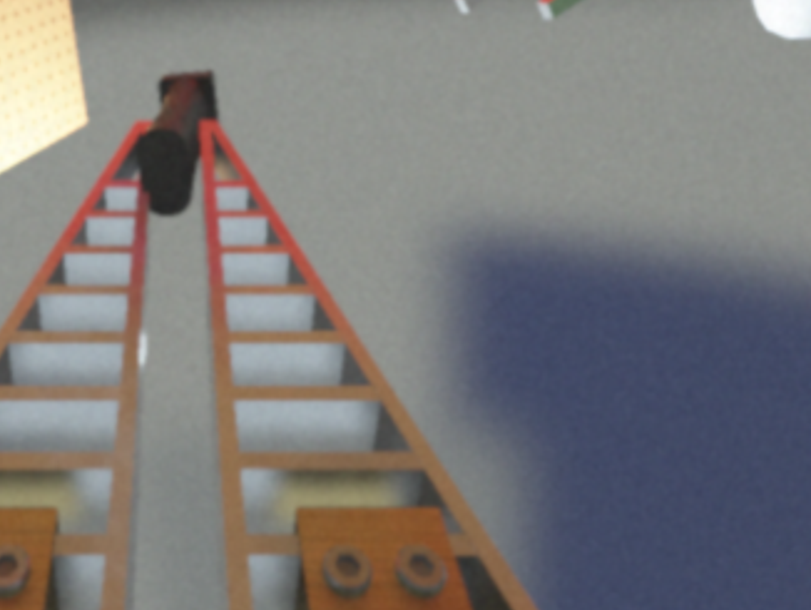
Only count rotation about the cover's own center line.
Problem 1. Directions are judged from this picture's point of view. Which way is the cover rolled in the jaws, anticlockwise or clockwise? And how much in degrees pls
7° anticlockwise

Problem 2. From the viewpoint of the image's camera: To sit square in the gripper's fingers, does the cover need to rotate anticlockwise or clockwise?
clockwise

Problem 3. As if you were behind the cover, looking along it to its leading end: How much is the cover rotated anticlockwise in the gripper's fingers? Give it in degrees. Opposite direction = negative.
7

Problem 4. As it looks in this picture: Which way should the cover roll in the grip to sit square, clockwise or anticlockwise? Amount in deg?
7° clockwise
